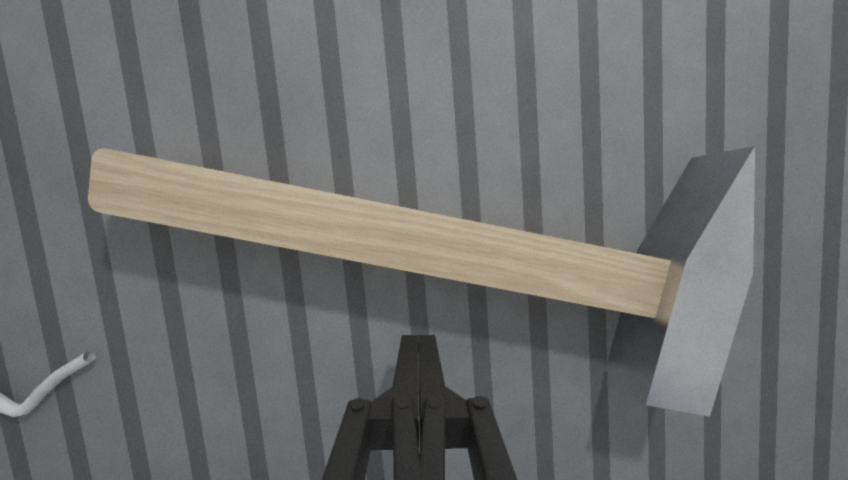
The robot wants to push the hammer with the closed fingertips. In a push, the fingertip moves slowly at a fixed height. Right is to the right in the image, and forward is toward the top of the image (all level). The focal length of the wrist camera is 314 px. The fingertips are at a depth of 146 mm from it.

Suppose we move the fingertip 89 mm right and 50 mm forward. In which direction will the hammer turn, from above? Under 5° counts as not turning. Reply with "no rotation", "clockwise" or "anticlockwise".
clockwise

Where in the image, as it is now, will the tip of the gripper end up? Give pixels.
(612, 239)

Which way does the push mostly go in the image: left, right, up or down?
right

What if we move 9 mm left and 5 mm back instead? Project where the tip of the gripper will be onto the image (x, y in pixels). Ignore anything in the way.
(398, 358)

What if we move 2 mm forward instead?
(418, 343)
